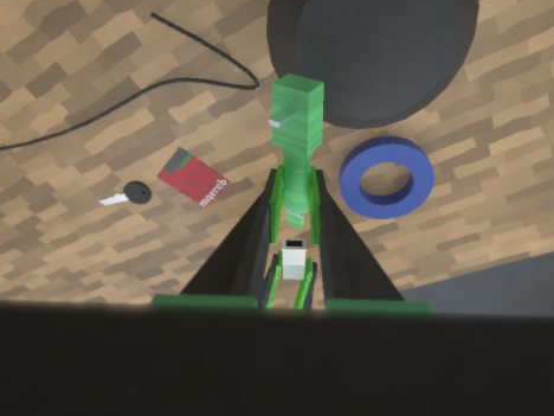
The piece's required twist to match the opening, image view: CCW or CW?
CCW

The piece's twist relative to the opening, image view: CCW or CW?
CW

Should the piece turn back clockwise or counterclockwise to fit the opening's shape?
counterclockwise

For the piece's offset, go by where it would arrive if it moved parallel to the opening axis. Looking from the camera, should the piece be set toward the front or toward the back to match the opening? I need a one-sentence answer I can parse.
It should be set toward the back.

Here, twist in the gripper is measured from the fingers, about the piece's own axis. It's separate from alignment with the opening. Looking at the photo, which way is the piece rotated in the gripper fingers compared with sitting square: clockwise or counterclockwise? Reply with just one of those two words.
clockwise

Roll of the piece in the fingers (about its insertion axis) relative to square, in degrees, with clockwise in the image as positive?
31°

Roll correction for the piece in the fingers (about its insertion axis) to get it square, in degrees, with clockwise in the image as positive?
-31°
